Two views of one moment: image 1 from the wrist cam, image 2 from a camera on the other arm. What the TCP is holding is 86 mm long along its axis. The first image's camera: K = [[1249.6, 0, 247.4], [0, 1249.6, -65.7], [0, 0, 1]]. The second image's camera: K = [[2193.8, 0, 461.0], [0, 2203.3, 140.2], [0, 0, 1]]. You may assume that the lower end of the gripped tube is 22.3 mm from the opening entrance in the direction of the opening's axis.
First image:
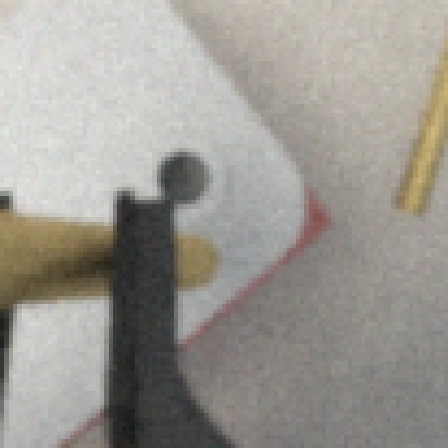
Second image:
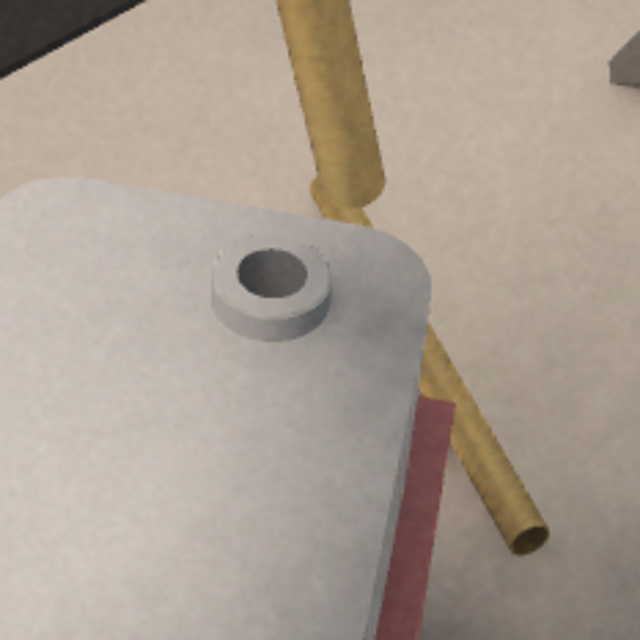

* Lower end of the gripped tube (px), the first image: [193, 261]
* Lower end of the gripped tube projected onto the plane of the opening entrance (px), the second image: [337, 330]
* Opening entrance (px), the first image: [182, 178]
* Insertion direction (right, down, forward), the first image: [-0.12, 0.23, 0.96]
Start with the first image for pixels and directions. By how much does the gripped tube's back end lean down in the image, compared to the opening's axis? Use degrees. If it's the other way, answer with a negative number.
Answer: -1
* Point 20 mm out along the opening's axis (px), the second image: [282, 141]
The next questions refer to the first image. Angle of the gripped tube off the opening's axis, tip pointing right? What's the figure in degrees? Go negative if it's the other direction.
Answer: 15
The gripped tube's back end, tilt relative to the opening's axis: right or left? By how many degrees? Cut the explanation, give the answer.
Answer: Left, 15 deg
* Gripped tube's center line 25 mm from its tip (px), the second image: [317, 23]
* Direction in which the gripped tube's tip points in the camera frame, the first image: [0.15, 0.25, 0.96]
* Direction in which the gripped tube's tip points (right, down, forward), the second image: [0.10, 0.63, 0.77]
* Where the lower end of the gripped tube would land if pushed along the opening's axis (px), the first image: [181, 258]
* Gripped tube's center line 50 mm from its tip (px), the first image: [85, 260]
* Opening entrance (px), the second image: [272, 273]
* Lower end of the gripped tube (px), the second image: [353, 183]
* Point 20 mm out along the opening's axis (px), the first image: [193, 171]
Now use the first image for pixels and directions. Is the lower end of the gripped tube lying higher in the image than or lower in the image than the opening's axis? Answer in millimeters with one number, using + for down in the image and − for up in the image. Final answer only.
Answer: 11.5
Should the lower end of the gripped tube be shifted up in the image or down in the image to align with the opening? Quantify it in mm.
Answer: Up, 11.5 mm
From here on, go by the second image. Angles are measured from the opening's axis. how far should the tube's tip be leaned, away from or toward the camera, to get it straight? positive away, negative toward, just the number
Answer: -10°
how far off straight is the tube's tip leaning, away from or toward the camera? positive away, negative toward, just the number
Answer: +10°
